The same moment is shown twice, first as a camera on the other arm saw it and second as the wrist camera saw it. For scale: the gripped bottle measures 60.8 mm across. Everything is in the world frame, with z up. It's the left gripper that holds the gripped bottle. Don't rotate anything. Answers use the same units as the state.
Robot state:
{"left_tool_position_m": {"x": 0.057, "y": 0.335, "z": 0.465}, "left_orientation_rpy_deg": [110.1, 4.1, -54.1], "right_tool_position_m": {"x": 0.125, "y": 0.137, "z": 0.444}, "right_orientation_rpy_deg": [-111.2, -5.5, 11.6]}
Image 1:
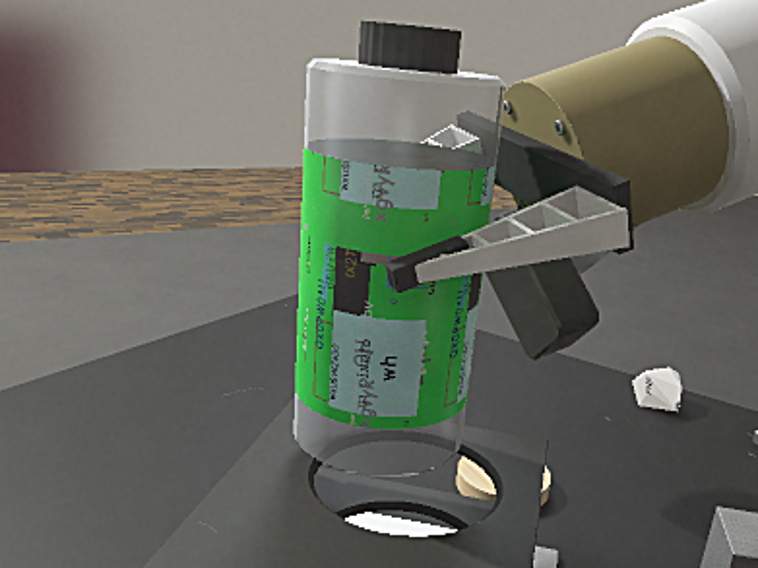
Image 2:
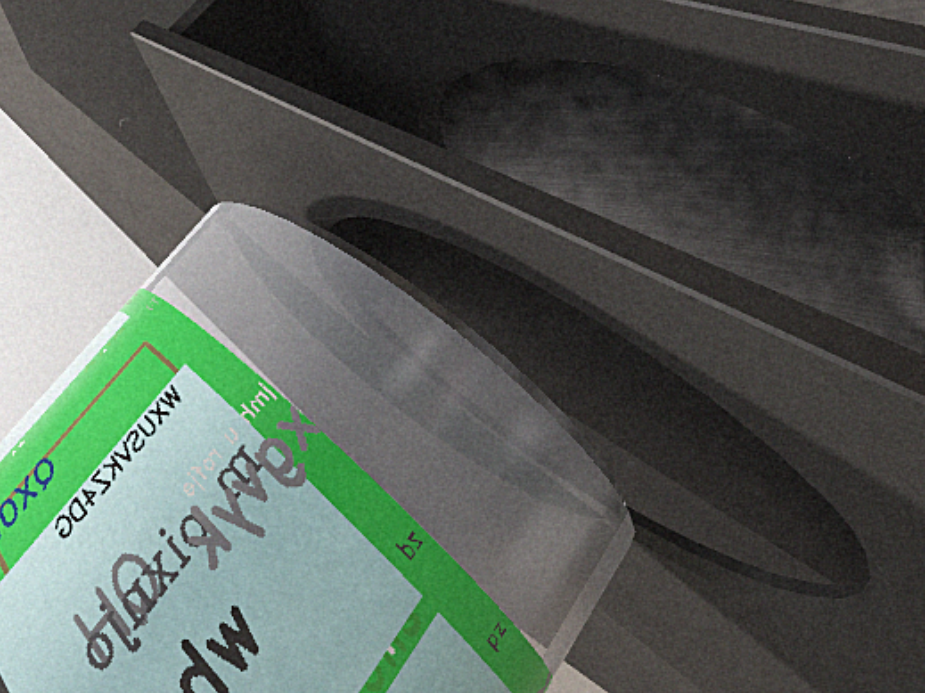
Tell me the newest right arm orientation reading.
[-111.2, -5.5, 11.6]

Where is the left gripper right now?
{"x": 0.057, "y": 0.335, "z": 0.465}

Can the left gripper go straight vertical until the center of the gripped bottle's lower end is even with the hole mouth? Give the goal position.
{"x": 0.057, "y": 0.335, "z": 0.457}
